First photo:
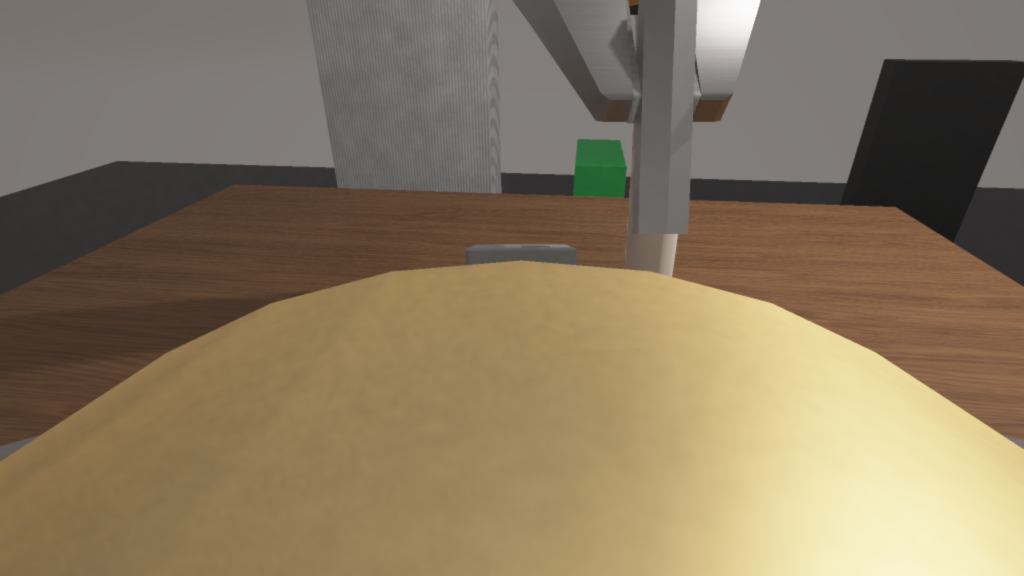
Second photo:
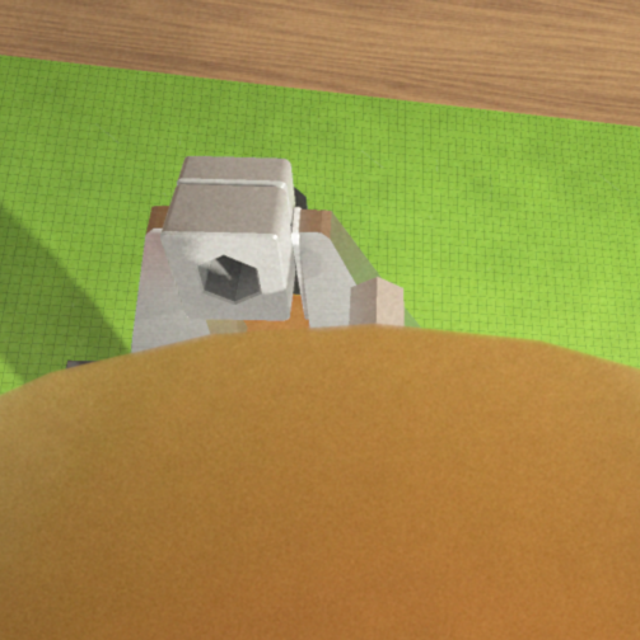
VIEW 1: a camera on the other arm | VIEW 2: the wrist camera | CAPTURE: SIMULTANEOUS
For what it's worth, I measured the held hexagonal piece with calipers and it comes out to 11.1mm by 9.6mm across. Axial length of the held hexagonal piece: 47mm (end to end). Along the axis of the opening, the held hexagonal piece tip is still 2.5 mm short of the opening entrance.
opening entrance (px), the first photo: (521, 246)
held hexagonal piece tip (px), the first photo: (659, 233)
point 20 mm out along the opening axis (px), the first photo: (521, 143)
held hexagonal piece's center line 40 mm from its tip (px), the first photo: (666, 19)
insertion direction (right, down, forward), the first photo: [0.00, 0.99, 0.13]
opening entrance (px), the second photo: (229, 280)
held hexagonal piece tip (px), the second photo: (376, 298)
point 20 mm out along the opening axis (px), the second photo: (211, 365)
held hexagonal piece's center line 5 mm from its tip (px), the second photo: (376, 318)
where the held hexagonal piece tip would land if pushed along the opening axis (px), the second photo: (377, 288)
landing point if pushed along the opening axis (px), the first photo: (658, 246)
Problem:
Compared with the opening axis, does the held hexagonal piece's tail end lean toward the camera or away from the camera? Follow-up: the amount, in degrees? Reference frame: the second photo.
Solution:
0 degrees
